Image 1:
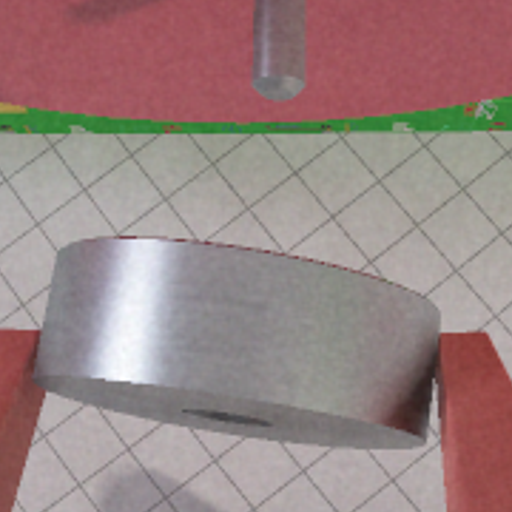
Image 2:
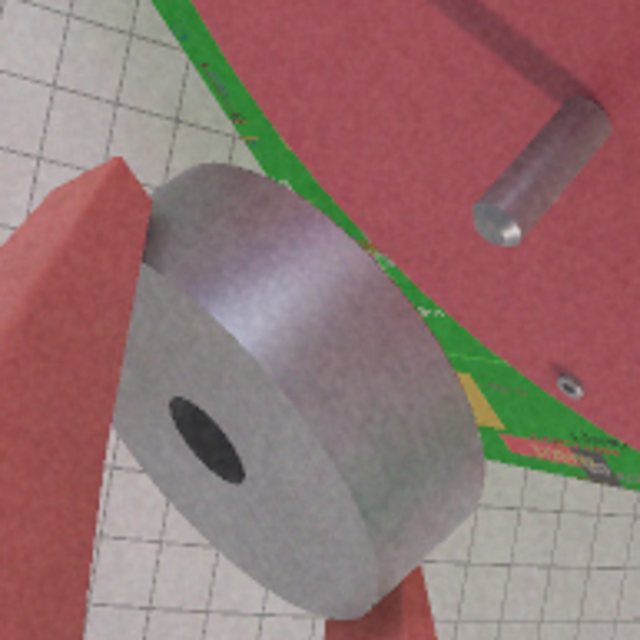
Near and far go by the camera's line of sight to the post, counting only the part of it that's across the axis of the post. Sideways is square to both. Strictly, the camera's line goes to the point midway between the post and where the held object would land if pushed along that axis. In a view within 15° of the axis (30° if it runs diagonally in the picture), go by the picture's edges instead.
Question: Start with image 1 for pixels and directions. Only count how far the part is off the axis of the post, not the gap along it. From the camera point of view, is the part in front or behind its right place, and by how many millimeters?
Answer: Behind, 4.1 mm

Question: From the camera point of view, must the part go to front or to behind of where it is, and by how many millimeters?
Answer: To front, 4.1 mm

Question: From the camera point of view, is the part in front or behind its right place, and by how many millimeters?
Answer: Behind, 4.1 mm

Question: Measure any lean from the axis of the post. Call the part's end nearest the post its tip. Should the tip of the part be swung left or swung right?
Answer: It should be swung left.

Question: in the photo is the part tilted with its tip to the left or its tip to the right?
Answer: right

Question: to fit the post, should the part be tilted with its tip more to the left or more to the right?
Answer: left

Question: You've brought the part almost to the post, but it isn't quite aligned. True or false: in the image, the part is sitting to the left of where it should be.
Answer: True

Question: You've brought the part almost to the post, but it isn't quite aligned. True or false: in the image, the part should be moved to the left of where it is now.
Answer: False
